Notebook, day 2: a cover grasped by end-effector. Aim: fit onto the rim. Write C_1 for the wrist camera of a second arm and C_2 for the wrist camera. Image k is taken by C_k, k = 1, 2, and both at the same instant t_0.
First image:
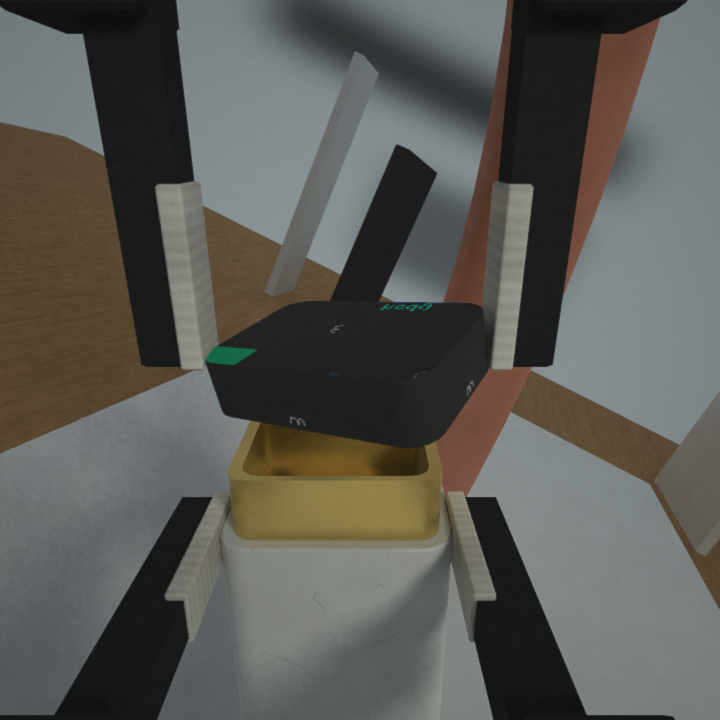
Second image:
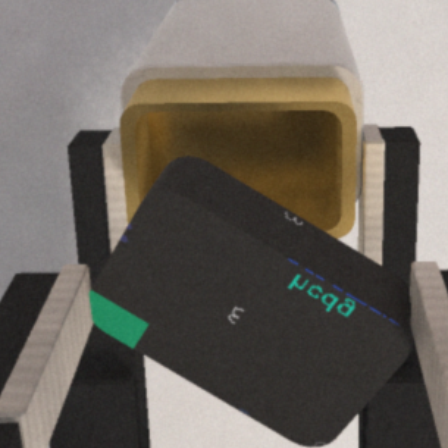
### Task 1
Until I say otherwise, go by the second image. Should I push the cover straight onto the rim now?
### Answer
Not yet. Tilt the cover's tail end 10 degrees right and 5 degrees toward the camera, pivoting on its leading end. Roll it 31 degrees counterclockwise, as seen from its tail end. Shift the cover 5.9 mm left and 12.7 mm toward the camera. Then guide it straight on.

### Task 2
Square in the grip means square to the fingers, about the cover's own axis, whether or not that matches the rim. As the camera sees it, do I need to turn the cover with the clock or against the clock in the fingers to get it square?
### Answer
against

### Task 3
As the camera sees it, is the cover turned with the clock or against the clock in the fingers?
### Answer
with

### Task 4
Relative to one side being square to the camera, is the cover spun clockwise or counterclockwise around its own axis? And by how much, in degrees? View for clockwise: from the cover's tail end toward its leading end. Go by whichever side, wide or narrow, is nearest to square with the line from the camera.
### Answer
clockwise, 13 degrees

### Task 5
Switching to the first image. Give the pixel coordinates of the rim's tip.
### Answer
(338, 443)

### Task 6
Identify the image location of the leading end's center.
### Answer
(352, 387)

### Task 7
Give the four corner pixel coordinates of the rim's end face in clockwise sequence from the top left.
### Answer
(253, 414), (428, 414), (445, 480), (223, 480)

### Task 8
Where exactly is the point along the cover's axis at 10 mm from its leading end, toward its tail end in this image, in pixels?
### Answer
(344, 347)

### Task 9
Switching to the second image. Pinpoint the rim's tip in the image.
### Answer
(239, 173)

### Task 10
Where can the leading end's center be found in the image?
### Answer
(257, 280)

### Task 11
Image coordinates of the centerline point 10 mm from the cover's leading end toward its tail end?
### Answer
(246, 313)

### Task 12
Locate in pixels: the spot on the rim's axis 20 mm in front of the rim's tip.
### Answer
(233, 216)

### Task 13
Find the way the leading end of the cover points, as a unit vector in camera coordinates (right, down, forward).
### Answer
[0.19, -0.36, 0.92]

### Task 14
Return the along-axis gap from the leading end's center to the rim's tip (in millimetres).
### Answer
22.4 mm

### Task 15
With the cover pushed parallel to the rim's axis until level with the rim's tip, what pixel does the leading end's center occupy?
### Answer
(260, 225)

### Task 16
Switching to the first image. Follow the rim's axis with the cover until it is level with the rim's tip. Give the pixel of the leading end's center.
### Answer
(353, 471)
